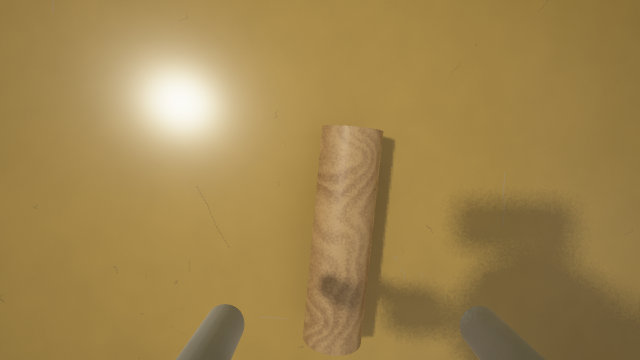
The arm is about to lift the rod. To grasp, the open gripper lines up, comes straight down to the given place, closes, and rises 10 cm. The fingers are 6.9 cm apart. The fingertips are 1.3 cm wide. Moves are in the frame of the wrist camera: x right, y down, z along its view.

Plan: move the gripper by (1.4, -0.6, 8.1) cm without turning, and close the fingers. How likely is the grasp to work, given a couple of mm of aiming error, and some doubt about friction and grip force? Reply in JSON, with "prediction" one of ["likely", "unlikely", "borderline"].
{"prediction": "borderline"}

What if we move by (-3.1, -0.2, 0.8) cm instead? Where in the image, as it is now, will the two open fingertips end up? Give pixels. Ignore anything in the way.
(161, 305) and (358, 307)

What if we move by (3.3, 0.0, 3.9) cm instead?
(339, 284) and (495, 285)

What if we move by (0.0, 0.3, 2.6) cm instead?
(259, 302) and (431, 303)

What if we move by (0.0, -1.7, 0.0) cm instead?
(243, 268) and (457, 270)

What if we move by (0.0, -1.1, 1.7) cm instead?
(255, 274) and (439, 275)

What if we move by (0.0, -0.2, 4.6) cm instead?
(267, 275) and (416, 276)

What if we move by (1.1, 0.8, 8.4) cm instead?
(296, 273) and (415, 274)
